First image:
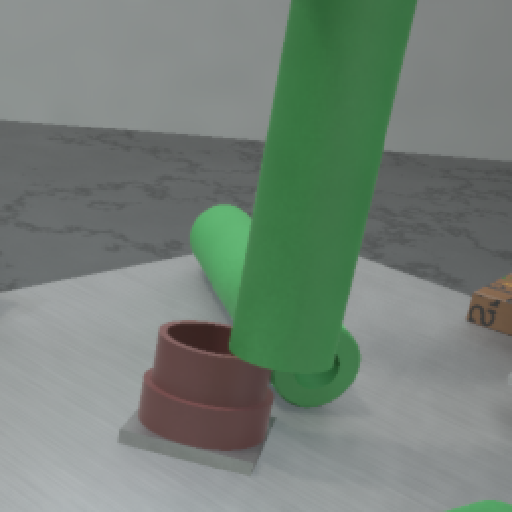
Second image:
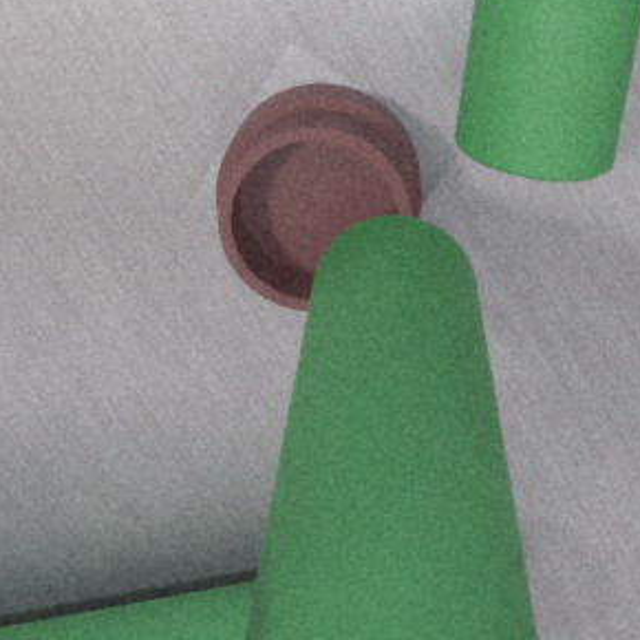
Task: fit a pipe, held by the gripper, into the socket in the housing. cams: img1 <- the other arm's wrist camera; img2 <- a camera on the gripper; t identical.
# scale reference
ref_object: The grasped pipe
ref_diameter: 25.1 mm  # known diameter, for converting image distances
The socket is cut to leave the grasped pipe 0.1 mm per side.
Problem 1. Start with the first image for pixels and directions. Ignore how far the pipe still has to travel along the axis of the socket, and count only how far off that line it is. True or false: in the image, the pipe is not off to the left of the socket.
True
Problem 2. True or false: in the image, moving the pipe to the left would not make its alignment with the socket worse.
True
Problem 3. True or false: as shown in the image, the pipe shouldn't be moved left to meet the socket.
False
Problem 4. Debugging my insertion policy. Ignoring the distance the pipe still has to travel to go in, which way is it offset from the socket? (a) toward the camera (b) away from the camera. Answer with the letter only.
a
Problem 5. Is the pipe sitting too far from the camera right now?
No
